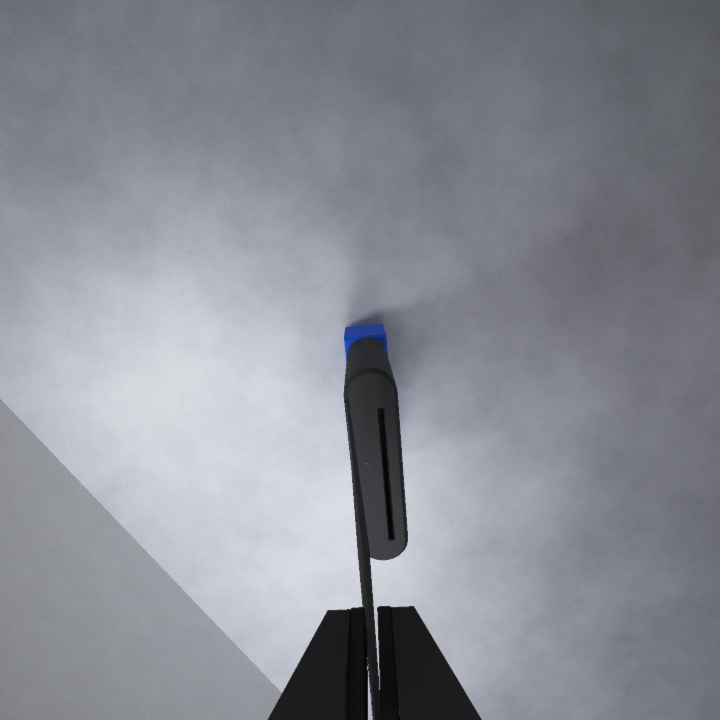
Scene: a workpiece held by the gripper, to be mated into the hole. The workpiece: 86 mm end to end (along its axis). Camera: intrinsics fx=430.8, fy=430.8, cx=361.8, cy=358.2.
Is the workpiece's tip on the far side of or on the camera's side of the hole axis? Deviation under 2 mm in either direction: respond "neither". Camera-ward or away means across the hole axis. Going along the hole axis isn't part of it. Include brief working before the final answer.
Tip at (353, 476), hole at (386, 477)
Gap along the axis ≈ 17.5 mm
Pushed straight in, it lands at (353, 453)
Its miss has a component of 26.1 px towards the camera
Scale that way ≈ 2.42 px/mm
Offset = 26.1 / 2.42 = 10.8 mm
So: camera's side
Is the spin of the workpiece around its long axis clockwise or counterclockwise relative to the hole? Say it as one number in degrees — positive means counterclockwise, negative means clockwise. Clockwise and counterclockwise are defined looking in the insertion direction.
-1
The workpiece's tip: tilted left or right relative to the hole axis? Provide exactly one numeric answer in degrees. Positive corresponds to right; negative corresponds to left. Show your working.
Tip at (353, 476)
50 mm back along its center line: (362, 570)
If it were straight, that would be at (351, 592)
The difference has a component of 12.8 px right
At about 4.55 px/mm, that's 12.8 / 4.55 = 2.8 mm
Its rear end leans asin(2.8 / 50) = 3° that way, so its tip points left
So: -3
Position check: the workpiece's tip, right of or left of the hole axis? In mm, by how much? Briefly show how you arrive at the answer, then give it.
Tip at (353, 476), hole at (386, 477)
Gap along the axis ≈ 17.5 mm
Pushed straight in, it lands at (353, 453)
Its miss has a component of 31.5 px left
Scale that way ≈ 2.66 px/mm
Offset = 31.5 / 2.66 = 11.8 mm
So: left, 11.8 mm
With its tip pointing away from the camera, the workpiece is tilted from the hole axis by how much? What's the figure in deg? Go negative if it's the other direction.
6
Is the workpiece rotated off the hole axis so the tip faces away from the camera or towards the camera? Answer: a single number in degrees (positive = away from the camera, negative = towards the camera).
6
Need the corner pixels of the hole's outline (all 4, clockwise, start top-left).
(378, 410), (383, 410), (394, 538), (389, 538)
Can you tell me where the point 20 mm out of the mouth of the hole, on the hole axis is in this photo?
(390, 507)
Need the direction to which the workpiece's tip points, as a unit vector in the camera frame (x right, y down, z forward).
[-0.06, -0.14, 0.99]
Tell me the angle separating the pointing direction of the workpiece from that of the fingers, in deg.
9°
